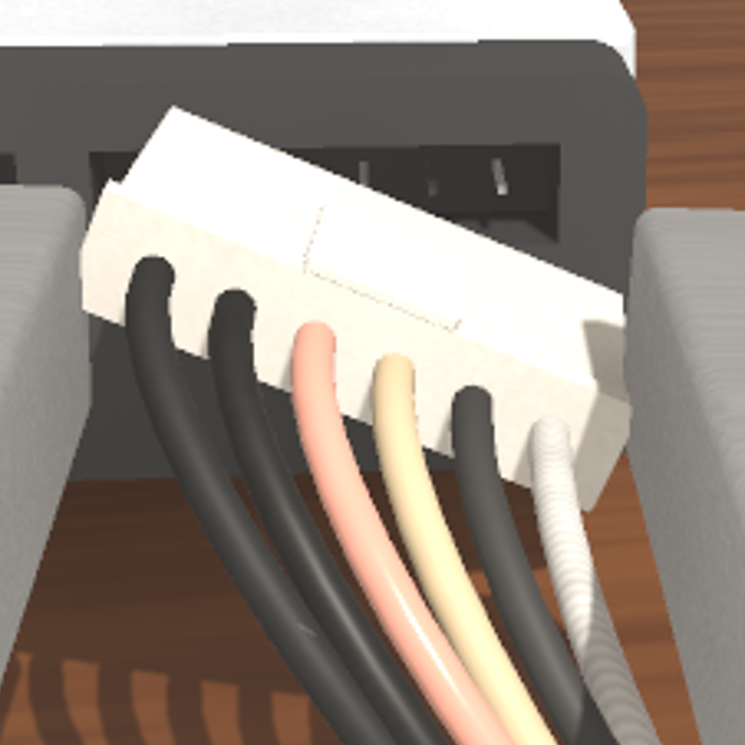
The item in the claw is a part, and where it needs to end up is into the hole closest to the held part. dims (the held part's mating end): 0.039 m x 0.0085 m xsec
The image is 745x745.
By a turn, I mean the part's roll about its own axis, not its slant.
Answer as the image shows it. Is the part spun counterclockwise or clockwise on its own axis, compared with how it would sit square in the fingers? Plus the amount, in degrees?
Clockwise, 20 deg
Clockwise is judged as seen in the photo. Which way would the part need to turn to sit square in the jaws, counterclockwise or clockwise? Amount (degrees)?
Counterclockwise, 20 deg
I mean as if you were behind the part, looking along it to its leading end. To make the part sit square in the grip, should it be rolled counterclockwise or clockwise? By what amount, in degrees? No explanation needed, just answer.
Counterclockwise, 20 deg
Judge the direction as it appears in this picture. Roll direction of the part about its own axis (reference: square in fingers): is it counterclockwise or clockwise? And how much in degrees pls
Clockwise, 20 deg
